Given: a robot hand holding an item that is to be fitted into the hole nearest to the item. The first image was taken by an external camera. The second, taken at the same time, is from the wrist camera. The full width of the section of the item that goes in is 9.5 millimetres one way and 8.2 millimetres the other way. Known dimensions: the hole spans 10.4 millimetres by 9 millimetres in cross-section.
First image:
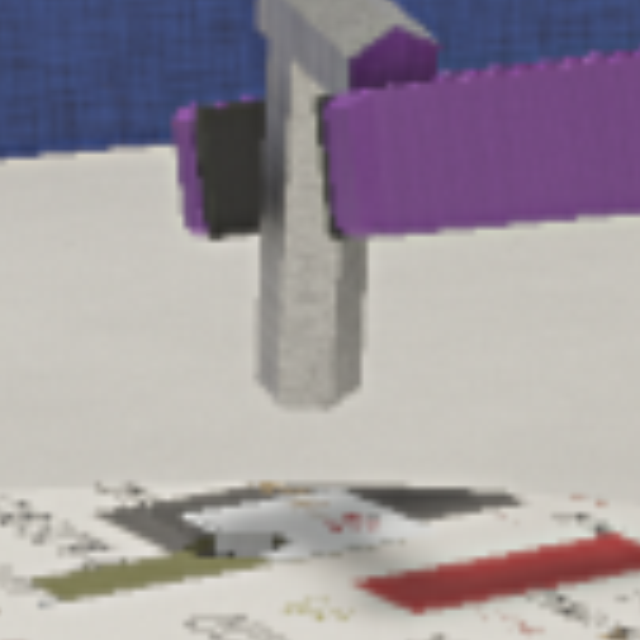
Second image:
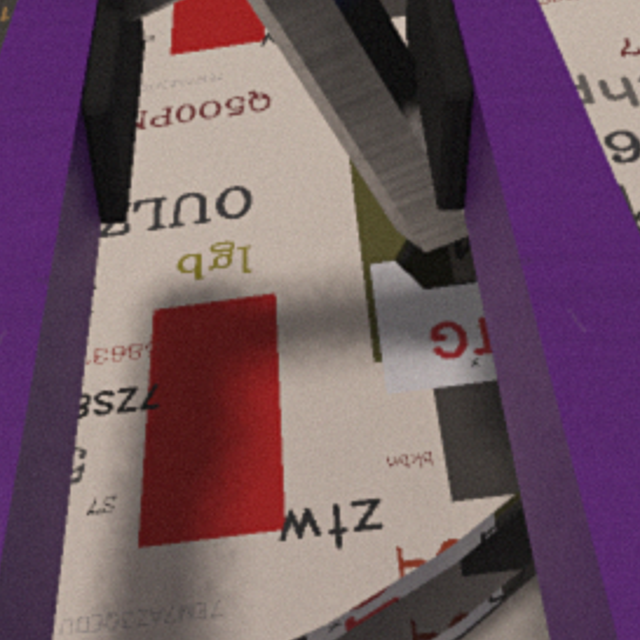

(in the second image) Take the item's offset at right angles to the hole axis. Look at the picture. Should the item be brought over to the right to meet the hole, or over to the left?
left
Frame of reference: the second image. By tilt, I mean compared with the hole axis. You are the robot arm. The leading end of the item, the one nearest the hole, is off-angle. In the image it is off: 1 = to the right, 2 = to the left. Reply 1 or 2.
1
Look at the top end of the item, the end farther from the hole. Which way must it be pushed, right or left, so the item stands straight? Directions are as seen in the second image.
Right
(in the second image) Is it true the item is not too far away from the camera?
Yes
